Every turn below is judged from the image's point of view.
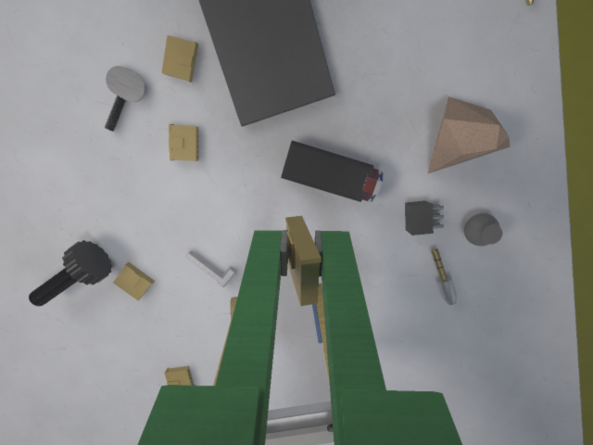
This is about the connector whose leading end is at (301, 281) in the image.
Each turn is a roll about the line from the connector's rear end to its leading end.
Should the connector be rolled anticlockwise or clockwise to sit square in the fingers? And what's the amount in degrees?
13.1° clockwise
